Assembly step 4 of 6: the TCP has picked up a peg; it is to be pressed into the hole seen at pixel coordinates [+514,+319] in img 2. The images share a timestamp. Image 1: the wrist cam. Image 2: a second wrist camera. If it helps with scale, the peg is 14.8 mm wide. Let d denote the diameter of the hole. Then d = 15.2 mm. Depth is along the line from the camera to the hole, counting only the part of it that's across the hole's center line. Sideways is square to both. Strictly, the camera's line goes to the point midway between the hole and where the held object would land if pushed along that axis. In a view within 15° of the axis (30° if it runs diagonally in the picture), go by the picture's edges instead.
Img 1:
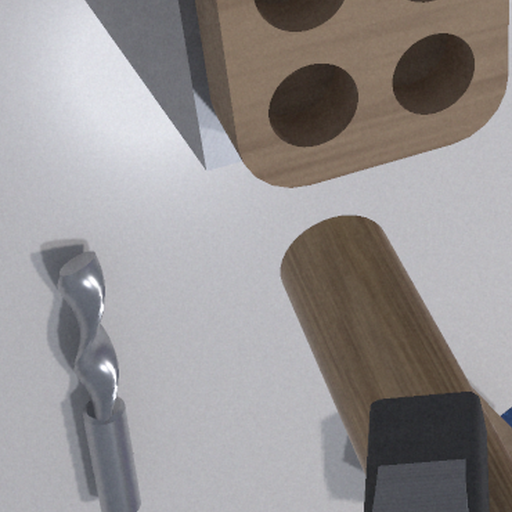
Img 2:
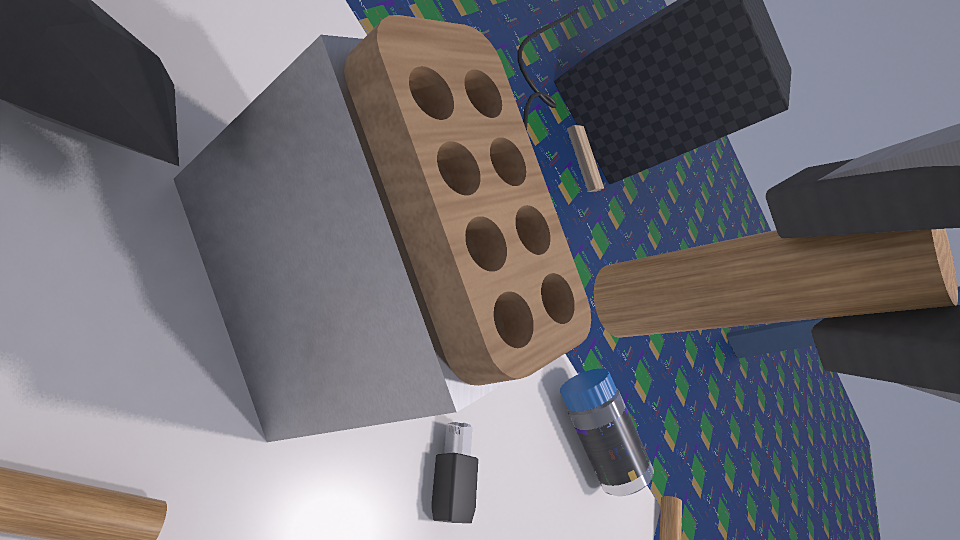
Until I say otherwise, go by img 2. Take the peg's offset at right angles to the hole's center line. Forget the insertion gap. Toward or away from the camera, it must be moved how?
Away from the camera
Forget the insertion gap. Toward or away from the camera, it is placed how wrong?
Too much toward the camera
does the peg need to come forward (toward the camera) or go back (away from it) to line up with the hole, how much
back, 10 mm
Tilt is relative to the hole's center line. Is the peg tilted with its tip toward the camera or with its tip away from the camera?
It's tilted 2° with its tip away from the camera.
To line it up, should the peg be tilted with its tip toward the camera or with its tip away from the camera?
Tilt it 2° with its tip toward the camera.
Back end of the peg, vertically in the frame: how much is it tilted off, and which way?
5°, down
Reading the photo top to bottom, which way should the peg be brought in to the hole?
Toward the top
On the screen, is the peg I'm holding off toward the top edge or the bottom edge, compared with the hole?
bottom
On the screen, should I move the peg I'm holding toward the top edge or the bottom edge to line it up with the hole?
top
